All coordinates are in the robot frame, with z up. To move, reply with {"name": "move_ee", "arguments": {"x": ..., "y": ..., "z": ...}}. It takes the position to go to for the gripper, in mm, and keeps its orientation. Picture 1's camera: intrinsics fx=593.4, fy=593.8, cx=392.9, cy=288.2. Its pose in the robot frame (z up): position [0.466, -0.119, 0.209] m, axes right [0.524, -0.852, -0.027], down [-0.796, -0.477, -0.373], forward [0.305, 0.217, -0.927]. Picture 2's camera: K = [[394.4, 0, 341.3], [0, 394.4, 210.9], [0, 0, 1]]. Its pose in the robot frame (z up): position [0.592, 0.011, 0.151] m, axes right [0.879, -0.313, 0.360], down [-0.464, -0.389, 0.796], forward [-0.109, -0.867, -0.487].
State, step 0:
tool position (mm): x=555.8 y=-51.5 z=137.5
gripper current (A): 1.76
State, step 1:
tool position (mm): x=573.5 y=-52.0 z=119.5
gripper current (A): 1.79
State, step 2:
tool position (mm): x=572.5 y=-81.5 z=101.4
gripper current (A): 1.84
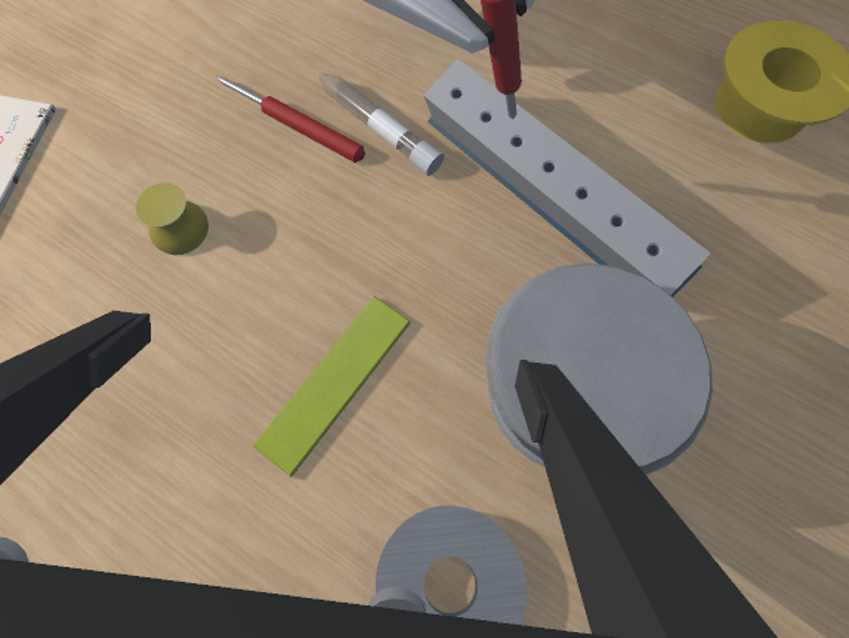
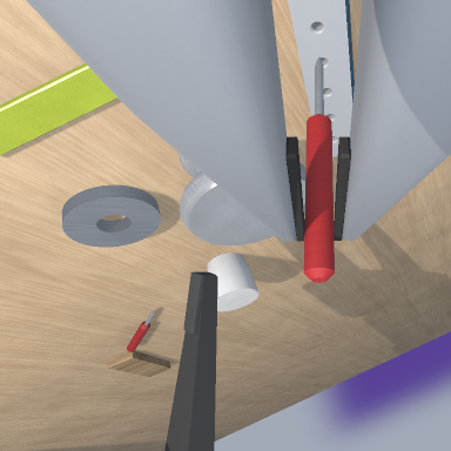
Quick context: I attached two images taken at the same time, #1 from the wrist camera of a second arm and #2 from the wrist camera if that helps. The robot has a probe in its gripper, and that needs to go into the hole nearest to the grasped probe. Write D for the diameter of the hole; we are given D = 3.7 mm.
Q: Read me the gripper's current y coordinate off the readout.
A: -81.5 mm
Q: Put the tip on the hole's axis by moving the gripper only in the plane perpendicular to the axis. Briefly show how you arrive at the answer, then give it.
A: Now at x=572.5 y=-81.5 z=101.4
Move by x=-0.4 y=-1.0 z=0.0
x: 572.5 - 0.4 = 572.1
y: -81.5 - 1.0 = -82.5
z: 101.4 + 0.0 = 101.4
Answer: {"name": "move_ee", "arguments": {"x": 572.1, "y": -82.5, "z": 101.4}}
